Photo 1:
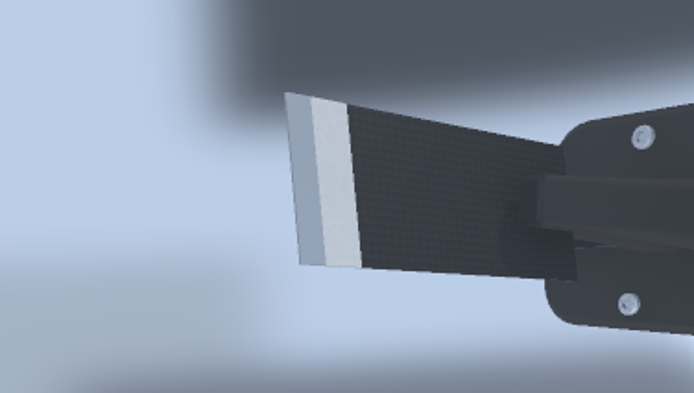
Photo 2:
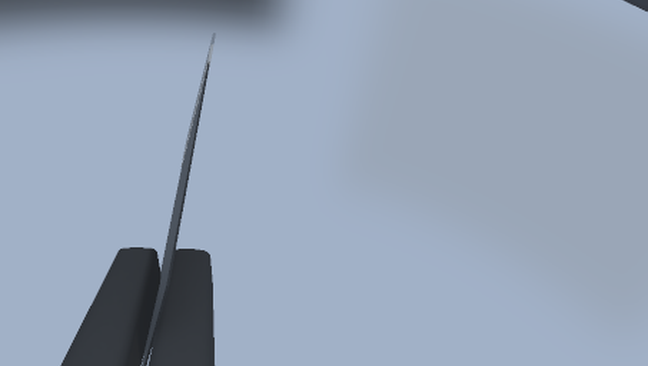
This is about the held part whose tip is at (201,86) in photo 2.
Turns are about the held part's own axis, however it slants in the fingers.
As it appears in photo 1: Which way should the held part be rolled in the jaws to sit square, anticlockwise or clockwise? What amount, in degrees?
clockwise, 15 deg
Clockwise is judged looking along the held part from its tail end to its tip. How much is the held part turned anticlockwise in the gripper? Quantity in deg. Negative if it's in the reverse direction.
-15
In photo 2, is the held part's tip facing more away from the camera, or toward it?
away
